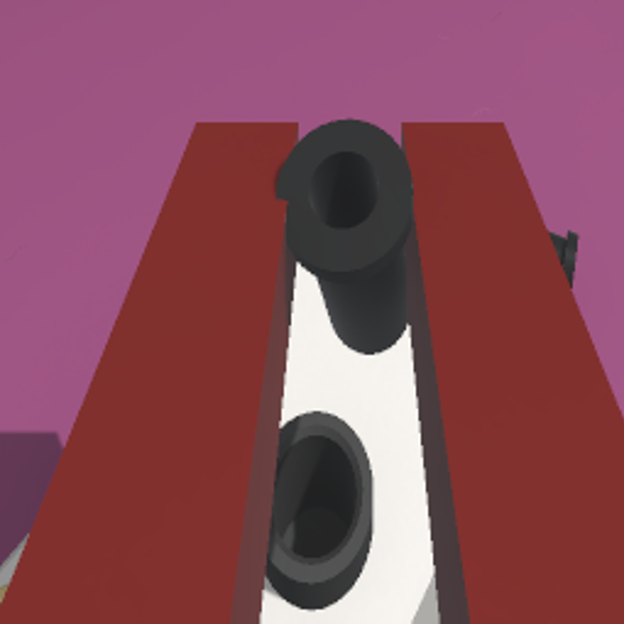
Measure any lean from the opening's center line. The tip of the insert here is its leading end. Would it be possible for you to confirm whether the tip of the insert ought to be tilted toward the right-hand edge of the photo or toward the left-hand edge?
It ought to be tilted toward the left-hand edge.
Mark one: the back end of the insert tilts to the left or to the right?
left
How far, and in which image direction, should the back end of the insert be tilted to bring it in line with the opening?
7.0° to the right
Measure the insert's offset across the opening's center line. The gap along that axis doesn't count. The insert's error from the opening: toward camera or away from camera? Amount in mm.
Toward camera, 2 mm.
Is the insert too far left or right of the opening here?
right
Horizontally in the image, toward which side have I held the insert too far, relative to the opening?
The right.
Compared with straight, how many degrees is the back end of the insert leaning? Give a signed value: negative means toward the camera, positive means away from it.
-9.6°
